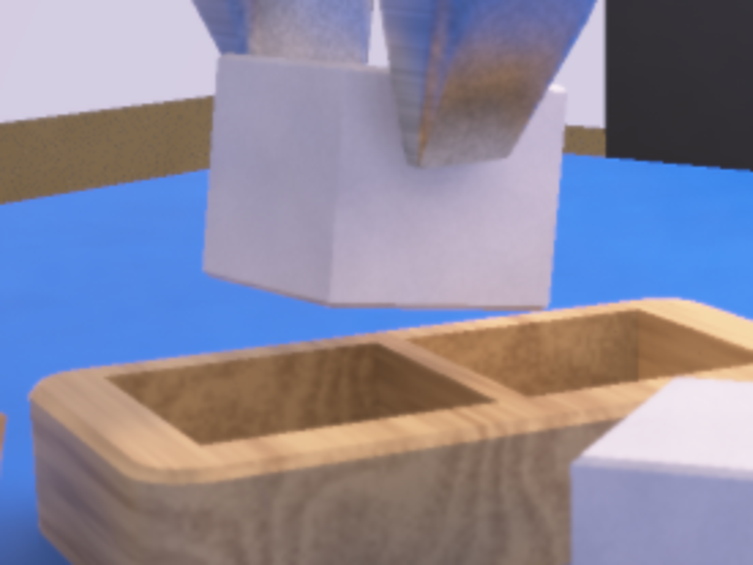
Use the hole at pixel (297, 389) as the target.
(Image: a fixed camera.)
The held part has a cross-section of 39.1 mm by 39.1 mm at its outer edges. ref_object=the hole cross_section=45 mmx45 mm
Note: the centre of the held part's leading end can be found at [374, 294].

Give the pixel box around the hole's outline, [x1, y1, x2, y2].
[102, 342, 500, 446]

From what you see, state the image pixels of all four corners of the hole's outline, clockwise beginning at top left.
[102, 376], [376, 342], [500, 401], [200, 446]

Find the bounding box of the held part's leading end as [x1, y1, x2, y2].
[210, 277, 540, 311]

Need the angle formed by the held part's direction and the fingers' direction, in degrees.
9 deg

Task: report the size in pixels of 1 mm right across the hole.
6.8

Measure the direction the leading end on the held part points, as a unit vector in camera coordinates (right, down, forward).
[-0.10, 0.99, 0.11]

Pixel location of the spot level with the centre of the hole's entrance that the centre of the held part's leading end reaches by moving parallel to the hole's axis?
[376, 360]

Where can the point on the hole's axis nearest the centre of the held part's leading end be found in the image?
[293, 319]

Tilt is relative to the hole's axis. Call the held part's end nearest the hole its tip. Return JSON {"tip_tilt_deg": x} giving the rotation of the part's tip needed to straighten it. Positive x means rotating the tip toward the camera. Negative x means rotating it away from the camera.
{"tip_tilt_deg": -6}

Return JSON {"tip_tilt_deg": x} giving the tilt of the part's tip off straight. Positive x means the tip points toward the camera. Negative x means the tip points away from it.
{"tip_tilt_deg": 6}

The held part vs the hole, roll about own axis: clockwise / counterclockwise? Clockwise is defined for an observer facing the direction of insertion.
Counterclockwise

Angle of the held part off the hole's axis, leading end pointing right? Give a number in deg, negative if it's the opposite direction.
-6

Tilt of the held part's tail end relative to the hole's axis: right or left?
Right

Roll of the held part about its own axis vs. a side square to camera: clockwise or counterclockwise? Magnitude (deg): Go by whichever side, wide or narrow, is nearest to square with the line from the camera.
Counterclockwise, 32 deg

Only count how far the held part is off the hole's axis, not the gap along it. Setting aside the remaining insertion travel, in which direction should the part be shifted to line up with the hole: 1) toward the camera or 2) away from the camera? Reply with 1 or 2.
1
